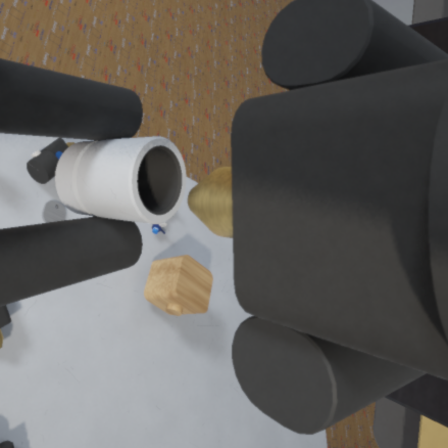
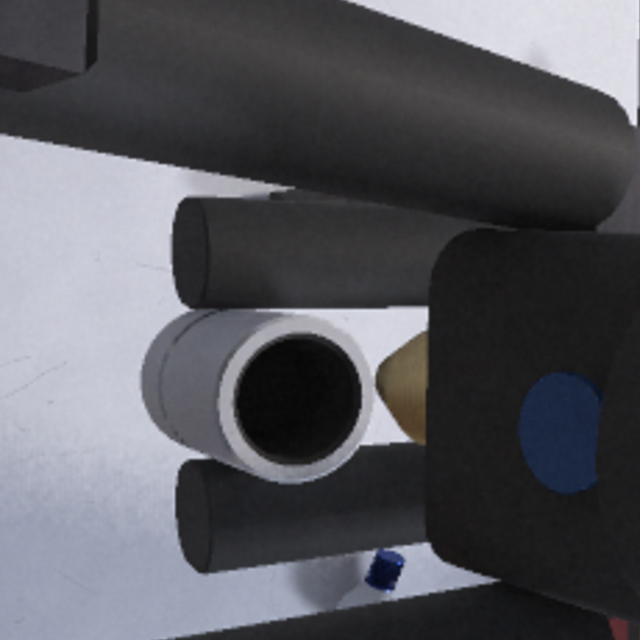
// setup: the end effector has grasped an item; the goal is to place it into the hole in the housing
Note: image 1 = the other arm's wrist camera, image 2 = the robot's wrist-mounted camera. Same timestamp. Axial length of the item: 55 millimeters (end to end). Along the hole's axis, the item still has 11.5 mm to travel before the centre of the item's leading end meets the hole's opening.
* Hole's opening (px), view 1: (161, 180)
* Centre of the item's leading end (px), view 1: (197, 200)
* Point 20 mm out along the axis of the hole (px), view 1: (258, 183)
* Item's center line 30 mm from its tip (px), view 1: (402, 211)
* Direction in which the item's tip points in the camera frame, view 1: [-0.60, 0.03, 0.80]
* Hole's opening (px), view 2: (300, 399)
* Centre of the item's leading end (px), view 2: (394, 379)
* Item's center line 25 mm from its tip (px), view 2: (596, 413)
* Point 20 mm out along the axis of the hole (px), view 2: (398, 424)
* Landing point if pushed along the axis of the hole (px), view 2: (340, 368)
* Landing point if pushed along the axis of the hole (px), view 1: (146, 196)

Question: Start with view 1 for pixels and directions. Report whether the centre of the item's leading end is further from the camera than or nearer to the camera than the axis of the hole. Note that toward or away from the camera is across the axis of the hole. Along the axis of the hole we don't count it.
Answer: Nearer

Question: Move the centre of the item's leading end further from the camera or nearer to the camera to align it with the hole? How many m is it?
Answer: Further, 0.0040 m

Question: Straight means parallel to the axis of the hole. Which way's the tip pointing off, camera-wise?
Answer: Away from the camera.

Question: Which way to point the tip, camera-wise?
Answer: Toward the camera.

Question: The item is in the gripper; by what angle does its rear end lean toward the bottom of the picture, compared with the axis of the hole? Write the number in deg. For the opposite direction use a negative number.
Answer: -1

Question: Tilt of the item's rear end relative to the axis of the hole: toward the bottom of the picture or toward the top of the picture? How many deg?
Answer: Up, 1 degree
